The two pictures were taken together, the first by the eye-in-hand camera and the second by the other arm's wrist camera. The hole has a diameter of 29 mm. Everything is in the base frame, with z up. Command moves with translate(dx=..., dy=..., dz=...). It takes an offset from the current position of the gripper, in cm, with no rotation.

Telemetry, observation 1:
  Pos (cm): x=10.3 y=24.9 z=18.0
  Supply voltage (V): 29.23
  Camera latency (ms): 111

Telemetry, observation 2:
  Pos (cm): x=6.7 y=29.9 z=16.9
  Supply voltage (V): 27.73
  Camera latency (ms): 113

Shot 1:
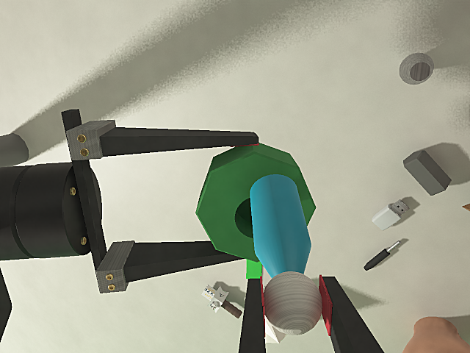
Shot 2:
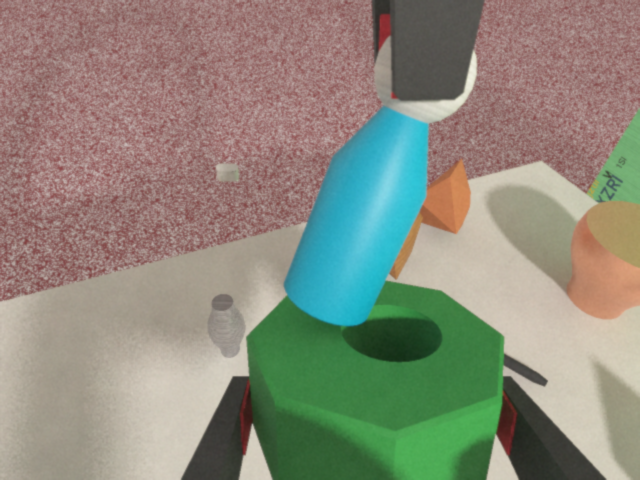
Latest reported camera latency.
113 ms

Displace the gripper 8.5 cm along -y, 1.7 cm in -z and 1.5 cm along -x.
translate(dx=-1.5, dy=-8.5, dz=-1.7)

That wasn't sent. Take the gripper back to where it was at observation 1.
translate(dx=3.6, dy=-5.0, dz=1.1)
